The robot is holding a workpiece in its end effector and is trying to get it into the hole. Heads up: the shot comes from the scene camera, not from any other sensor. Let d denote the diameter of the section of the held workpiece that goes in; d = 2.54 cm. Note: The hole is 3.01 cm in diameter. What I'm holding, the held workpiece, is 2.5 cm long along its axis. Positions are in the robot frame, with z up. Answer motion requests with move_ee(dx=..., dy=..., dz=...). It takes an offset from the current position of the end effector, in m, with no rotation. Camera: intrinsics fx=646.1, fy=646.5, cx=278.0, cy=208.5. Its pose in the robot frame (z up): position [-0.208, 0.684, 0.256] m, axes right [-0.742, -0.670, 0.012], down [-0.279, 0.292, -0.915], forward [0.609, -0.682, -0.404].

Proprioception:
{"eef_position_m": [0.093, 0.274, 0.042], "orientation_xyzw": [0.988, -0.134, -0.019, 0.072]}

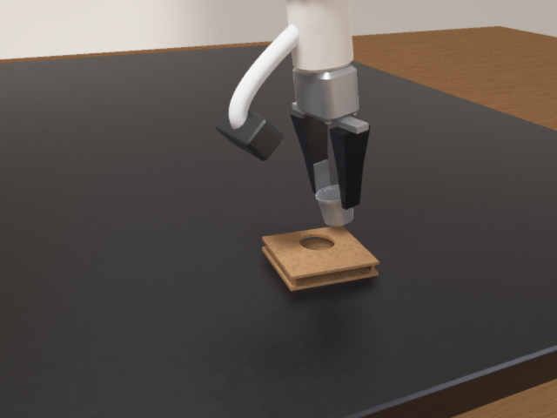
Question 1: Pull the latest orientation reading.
[0.988, -0.134, -0.019, 0.072]

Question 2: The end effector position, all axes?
[0.093, 0.274, 0.042]
